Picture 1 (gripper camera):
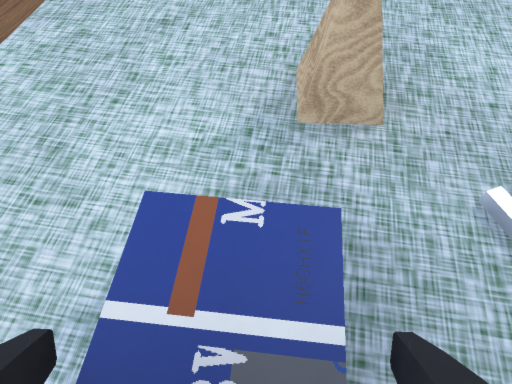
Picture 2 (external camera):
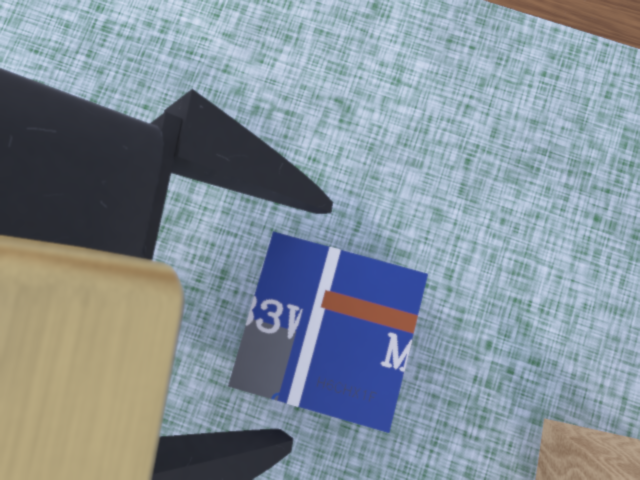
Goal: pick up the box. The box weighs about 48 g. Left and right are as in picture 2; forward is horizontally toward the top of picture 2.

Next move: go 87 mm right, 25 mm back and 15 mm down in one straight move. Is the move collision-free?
Yes
